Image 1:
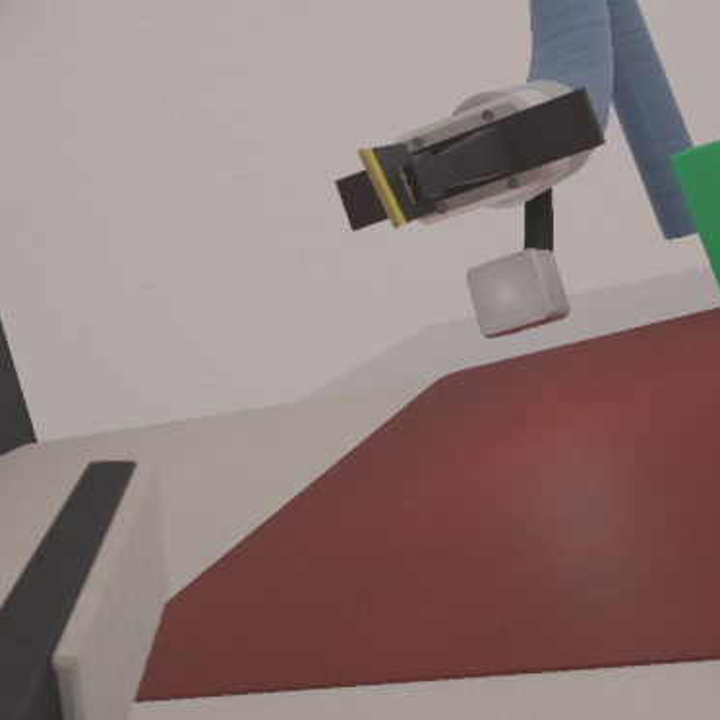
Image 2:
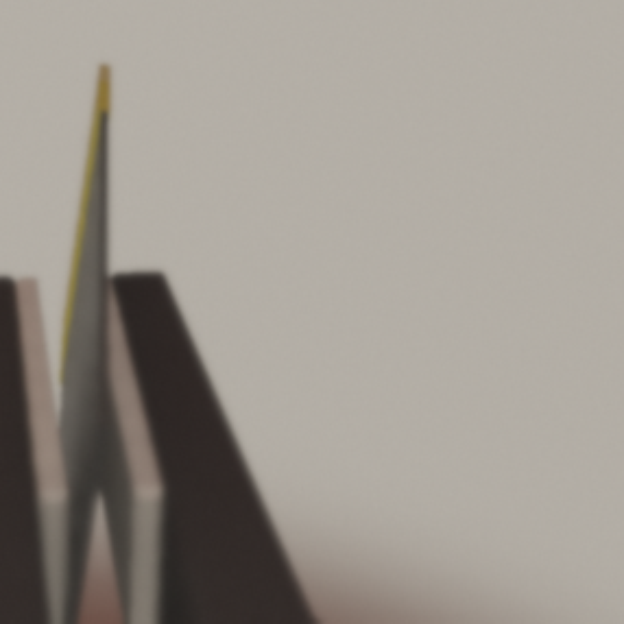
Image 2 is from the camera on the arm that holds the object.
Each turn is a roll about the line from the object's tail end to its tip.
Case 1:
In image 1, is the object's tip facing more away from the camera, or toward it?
toward
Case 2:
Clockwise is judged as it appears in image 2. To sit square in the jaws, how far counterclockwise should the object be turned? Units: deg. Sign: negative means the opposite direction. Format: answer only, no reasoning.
+7
